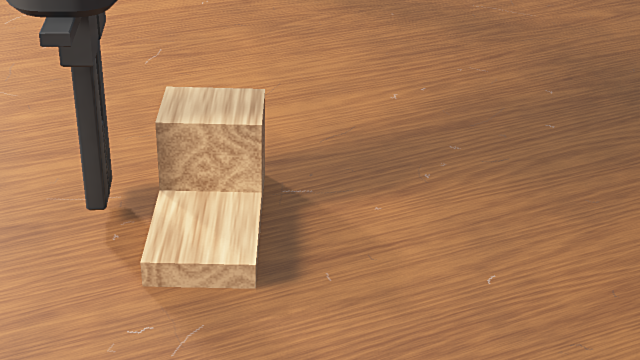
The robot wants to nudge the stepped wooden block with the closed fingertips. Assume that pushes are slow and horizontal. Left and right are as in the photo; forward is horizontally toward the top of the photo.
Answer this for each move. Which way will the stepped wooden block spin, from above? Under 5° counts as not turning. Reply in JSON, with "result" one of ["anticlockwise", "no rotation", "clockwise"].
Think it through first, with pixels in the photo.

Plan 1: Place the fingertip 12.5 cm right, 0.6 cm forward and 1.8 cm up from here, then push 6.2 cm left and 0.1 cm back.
Center of mass: [211, 173]
Path: [355, 165] to [229, 162]
The line of the push goes through the center of mass.
That leaves almost no lever to turn it.
Answer: {"result": "no rotation"}
